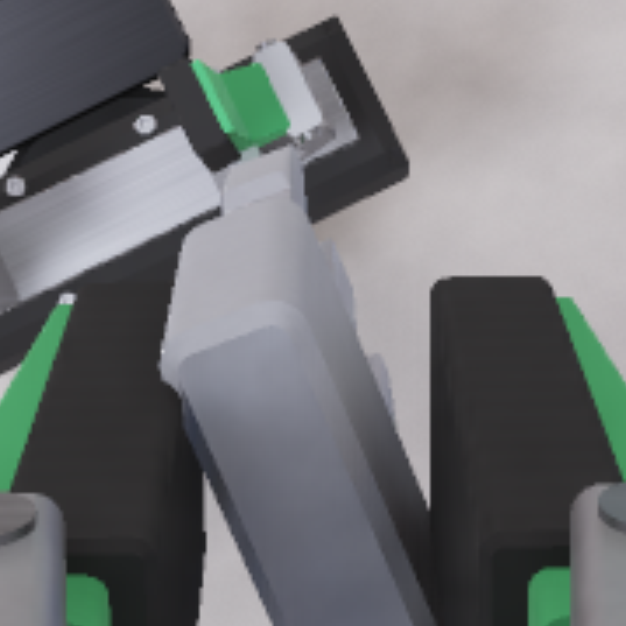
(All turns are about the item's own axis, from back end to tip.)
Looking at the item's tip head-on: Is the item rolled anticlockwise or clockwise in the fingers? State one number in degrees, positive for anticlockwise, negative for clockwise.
-21
